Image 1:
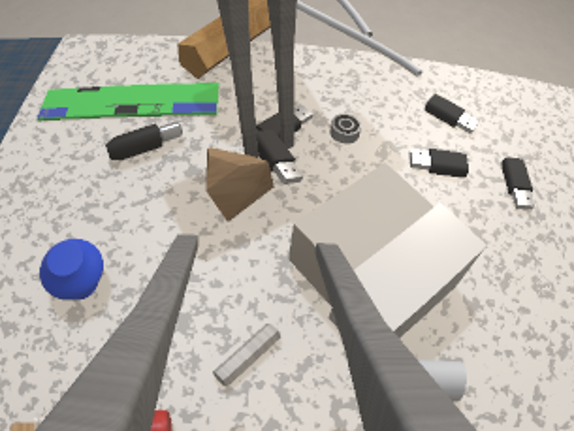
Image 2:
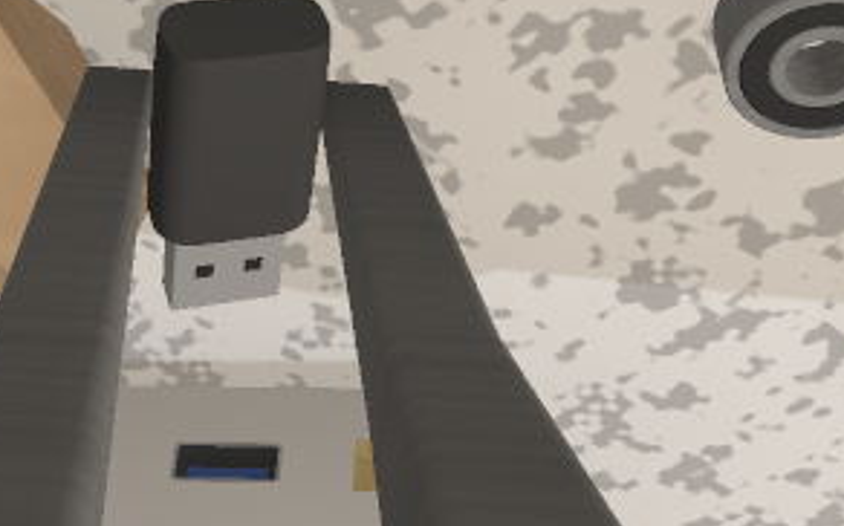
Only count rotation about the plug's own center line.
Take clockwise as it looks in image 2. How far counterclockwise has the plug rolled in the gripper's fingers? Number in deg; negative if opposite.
15
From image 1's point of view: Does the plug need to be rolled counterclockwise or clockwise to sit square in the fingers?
counterclockwise
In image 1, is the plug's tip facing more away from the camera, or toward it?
toward
